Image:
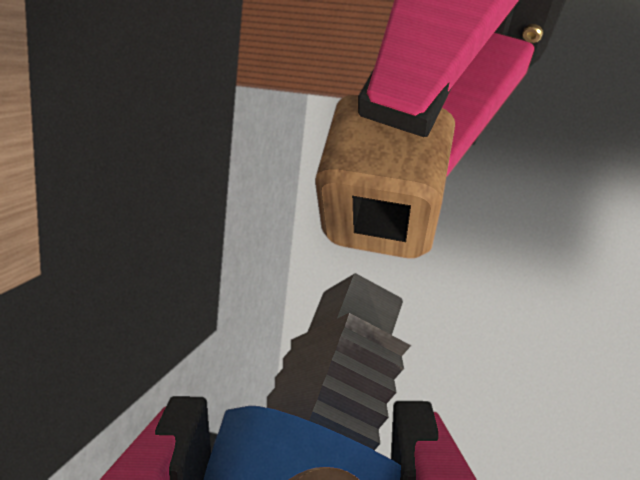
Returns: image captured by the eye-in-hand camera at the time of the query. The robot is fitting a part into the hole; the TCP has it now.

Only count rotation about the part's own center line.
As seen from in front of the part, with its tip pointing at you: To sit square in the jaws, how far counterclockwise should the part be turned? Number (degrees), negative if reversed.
-24.6

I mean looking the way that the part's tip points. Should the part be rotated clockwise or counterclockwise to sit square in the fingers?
Counterclockwise

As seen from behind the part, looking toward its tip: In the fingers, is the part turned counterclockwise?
No

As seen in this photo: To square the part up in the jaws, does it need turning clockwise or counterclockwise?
Counterclockwise
